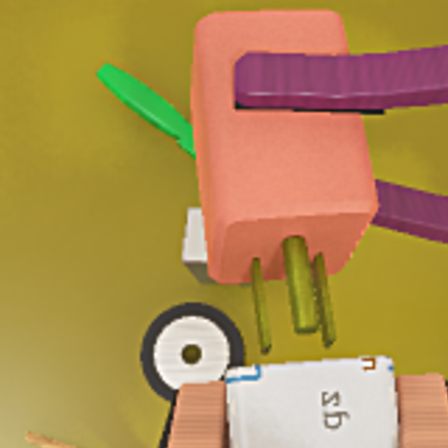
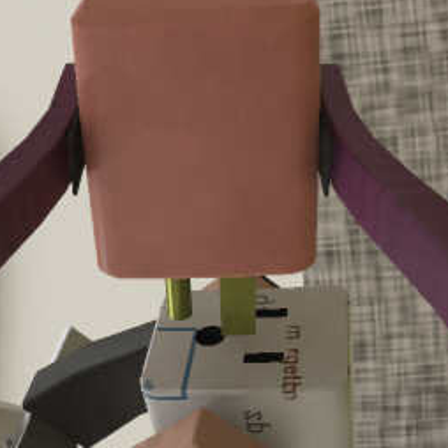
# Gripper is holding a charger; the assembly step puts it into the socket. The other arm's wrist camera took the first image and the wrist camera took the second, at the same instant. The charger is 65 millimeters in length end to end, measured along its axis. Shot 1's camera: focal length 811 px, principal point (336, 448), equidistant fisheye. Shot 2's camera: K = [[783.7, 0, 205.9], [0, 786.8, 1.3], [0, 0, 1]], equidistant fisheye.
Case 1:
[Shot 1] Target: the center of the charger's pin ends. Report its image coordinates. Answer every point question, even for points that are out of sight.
(302, 340)
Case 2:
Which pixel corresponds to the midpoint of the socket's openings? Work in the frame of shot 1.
(305, 373)
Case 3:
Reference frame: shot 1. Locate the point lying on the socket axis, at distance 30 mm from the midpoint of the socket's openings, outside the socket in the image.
(293, 226)
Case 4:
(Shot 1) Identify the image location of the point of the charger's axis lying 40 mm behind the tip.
(275, 154)
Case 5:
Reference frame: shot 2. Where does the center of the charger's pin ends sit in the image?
(210, 314)
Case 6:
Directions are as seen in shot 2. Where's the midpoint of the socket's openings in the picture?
(239, 335)
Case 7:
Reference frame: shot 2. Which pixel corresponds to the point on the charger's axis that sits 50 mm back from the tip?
(199, 72)
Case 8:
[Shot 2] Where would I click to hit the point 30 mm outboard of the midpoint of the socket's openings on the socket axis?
(219, 211)
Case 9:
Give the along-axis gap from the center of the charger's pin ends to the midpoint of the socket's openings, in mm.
5.7 mm
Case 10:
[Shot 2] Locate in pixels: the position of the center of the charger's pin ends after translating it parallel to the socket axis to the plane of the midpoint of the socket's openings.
(214, 335)
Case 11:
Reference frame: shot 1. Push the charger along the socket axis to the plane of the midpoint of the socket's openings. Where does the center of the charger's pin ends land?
(305, 370)
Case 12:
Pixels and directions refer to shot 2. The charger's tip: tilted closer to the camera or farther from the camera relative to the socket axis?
Closer
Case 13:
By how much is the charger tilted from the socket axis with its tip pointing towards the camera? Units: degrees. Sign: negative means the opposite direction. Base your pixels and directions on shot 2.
2
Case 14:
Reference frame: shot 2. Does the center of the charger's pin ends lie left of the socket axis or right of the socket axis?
Left
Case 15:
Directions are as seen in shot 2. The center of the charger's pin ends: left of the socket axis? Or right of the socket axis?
Left
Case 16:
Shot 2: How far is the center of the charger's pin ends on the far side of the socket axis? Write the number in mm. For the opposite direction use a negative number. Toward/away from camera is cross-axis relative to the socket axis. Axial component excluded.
1.4
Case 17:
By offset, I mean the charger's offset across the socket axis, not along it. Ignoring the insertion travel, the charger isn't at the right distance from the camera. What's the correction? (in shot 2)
Bring it closer to the camera.
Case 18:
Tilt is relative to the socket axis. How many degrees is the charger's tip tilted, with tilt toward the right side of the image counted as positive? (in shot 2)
-6°
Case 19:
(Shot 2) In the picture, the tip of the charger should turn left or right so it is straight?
right
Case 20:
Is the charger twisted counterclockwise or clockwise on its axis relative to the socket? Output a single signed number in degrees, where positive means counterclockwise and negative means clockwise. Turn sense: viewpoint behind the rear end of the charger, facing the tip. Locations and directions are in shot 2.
8
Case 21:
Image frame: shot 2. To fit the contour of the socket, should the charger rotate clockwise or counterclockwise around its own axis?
Clockwise
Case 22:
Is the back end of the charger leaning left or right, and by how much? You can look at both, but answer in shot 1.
Left, 4°
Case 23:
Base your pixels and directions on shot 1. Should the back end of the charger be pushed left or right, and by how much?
Right, 4°
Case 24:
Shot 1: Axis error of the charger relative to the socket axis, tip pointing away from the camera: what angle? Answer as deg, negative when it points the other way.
-5
